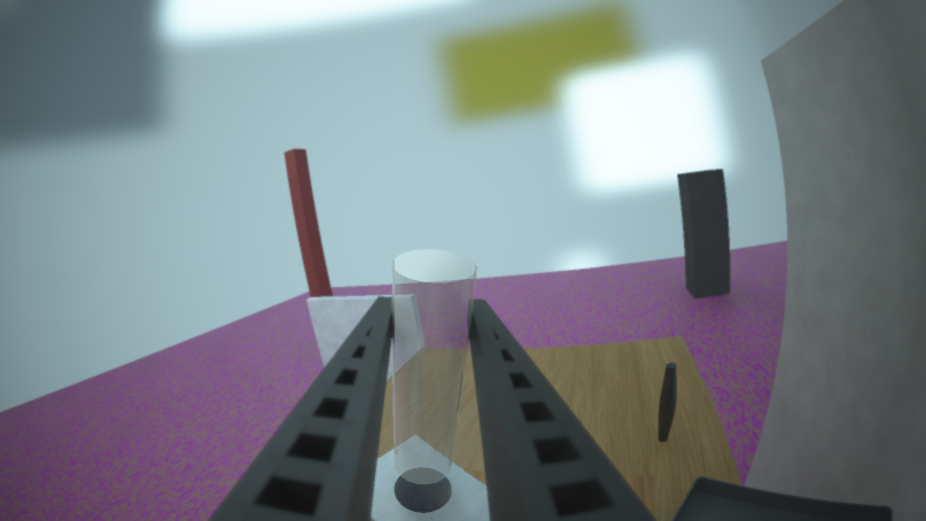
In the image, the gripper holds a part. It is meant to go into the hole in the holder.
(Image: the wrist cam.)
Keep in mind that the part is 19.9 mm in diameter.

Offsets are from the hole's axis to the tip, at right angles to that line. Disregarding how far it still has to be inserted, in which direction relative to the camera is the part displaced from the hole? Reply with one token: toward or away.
away

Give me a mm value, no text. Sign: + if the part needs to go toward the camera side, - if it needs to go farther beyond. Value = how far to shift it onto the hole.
5.0
